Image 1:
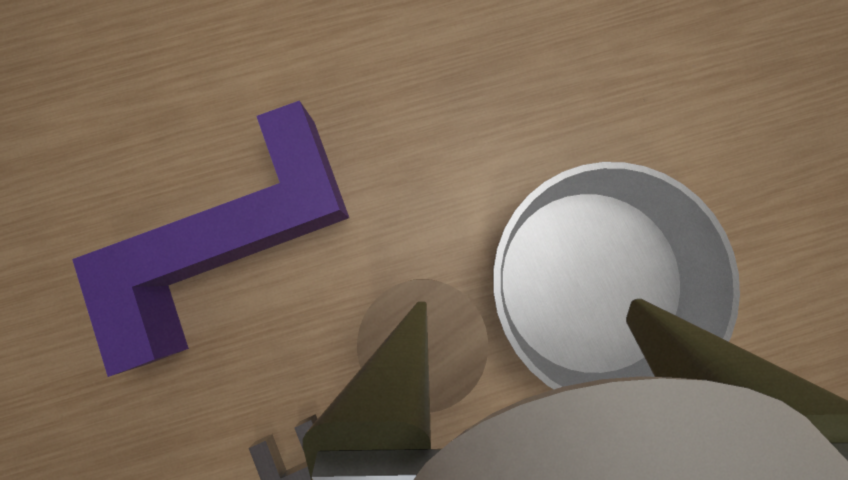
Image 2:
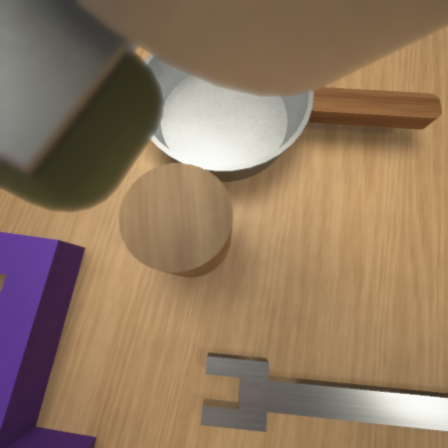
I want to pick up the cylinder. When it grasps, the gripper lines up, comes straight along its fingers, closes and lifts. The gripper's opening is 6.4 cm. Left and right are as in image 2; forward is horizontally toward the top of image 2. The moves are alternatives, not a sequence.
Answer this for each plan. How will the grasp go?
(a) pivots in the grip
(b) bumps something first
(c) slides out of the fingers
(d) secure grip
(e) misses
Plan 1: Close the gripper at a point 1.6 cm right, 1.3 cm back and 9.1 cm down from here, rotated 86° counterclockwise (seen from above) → c
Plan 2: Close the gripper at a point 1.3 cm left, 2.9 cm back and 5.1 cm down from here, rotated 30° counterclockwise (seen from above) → e
